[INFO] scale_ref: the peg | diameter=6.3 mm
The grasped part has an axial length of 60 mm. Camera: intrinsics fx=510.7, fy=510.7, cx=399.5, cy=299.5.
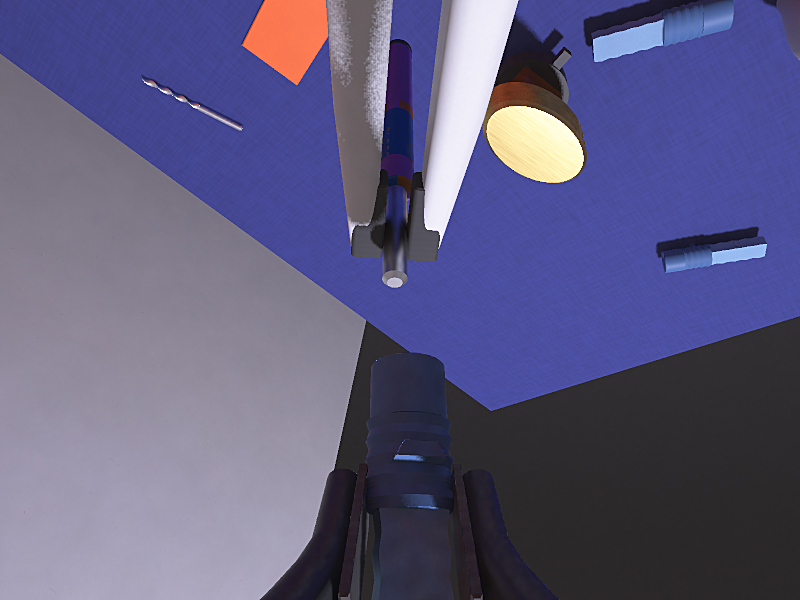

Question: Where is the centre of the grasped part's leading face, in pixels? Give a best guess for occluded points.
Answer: (407, 367)
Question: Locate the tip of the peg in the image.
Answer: (394, 282)
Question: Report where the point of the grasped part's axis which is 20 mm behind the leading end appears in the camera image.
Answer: (409, 464)
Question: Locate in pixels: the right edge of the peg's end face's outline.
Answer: (402, 282)
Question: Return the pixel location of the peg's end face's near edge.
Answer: (394, 277)
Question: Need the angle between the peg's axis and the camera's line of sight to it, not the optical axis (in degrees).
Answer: 49
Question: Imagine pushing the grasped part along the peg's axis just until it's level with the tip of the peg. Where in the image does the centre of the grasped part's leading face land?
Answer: (407, 275)
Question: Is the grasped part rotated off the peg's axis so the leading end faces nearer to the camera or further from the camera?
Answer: nearer
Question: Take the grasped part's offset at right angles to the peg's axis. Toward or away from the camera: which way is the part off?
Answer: Toward the camera
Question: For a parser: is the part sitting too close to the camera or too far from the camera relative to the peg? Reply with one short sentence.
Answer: It is too close to the camera.
